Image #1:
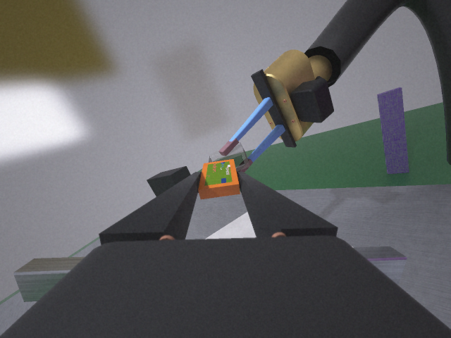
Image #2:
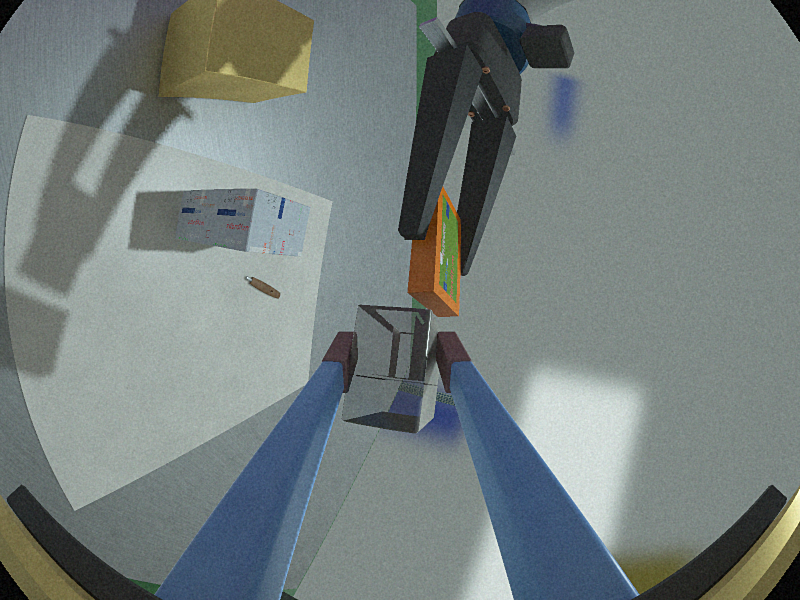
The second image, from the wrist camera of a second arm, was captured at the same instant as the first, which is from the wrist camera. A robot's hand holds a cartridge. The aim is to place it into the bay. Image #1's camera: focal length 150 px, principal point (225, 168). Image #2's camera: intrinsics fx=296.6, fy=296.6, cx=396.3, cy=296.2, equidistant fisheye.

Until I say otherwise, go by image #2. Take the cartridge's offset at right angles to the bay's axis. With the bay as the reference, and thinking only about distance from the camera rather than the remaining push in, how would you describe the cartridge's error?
Further from the camera than the target

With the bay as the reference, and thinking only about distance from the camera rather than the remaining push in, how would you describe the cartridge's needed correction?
Closer to the camera

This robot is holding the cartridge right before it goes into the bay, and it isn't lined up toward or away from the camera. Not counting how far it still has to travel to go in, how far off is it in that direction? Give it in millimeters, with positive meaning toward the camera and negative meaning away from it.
-8 mm

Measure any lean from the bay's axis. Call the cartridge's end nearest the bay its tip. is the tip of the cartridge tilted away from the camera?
no

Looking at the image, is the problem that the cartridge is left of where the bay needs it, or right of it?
It's right of it.
